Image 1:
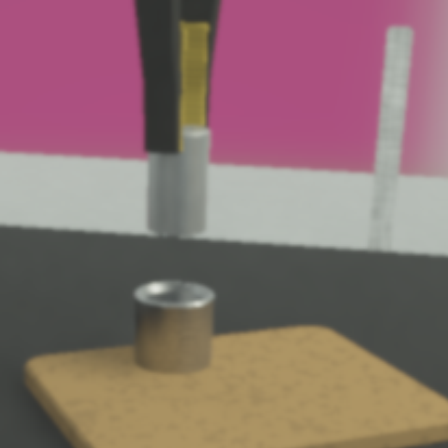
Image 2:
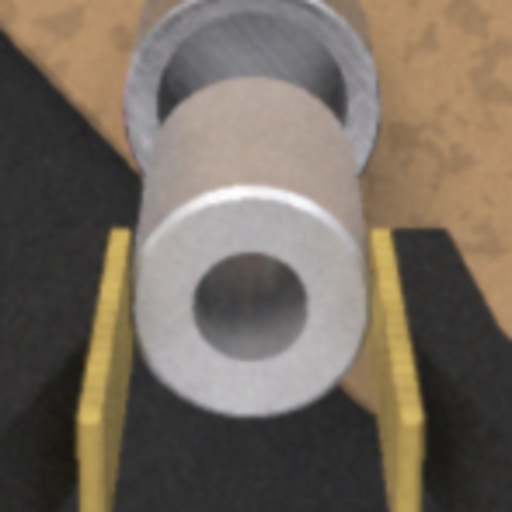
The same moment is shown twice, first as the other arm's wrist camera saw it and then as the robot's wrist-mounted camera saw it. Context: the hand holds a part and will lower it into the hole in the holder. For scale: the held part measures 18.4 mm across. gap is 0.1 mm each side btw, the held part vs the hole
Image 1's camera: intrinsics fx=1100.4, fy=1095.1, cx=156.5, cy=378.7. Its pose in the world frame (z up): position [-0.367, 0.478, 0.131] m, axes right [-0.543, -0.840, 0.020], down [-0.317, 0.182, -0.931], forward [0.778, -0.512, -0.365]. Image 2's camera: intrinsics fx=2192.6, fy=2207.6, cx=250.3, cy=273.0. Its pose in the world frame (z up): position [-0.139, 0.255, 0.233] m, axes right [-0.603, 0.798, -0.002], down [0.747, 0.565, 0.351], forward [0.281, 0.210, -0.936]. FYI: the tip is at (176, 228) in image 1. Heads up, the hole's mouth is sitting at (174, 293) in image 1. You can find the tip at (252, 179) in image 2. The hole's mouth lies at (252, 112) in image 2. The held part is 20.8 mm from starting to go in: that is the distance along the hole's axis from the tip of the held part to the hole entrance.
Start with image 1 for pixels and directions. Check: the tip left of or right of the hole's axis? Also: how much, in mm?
0.1 mm right
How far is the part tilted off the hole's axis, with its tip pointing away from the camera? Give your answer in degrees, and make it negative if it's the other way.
-0.1
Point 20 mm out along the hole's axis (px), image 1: (176, 231)
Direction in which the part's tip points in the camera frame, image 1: [-0.02, 0.93, 0.36]
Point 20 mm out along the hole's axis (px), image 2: (251, 177)
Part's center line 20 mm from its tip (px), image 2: (251, 258)
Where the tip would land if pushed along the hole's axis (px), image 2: (252, 111)
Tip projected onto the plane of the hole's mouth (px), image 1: (174, 293)
